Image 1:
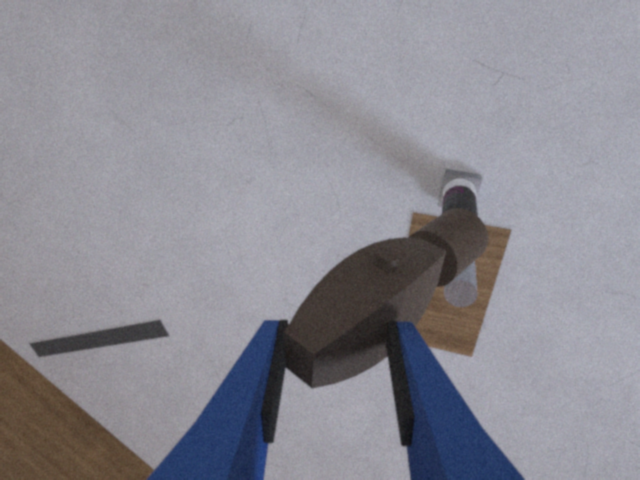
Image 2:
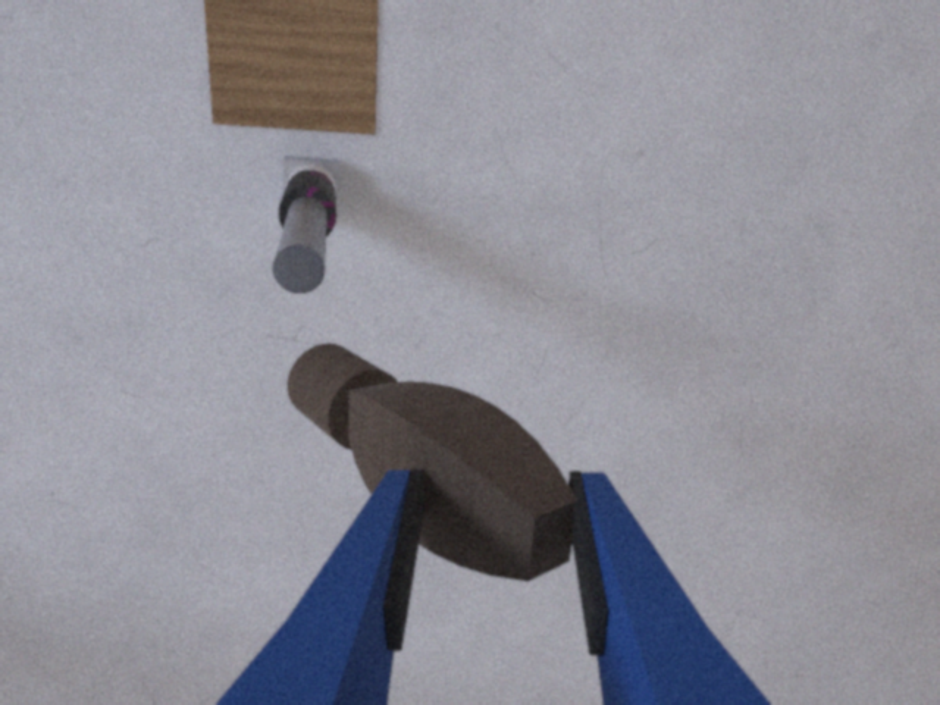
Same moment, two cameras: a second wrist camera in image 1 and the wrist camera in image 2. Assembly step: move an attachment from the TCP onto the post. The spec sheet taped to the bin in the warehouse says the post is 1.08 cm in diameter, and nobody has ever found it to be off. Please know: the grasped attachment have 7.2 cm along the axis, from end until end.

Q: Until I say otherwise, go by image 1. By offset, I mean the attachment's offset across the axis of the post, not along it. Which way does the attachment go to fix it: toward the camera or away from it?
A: Away from the camera, 24 mm.

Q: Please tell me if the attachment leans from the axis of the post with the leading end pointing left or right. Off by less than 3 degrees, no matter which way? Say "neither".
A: Right

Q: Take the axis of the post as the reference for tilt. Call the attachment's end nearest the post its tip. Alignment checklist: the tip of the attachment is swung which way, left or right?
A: right

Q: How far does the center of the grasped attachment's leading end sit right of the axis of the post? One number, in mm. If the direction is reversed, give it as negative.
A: 1

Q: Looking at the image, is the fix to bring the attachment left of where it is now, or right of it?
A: The fix is to bring it left.
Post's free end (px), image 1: [460, 293]
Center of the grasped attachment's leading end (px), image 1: [461, 234]
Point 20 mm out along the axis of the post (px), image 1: [460, 329]
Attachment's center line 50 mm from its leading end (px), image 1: [363, 309]
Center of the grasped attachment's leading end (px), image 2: [323, 379]
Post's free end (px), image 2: [299, 269]
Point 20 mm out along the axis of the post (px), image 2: [294, 300]
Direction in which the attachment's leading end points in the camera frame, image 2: [-0.61, -0.28, 0.74]
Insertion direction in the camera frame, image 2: [-0.19, -0.40, 0.90]
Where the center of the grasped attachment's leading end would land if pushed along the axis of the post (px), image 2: [323, 371]
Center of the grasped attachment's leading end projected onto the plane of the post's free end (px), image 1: [461, 228]

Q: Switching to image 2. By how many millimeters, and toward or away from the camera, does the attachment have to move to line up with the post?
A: 23 mm toward the camera.
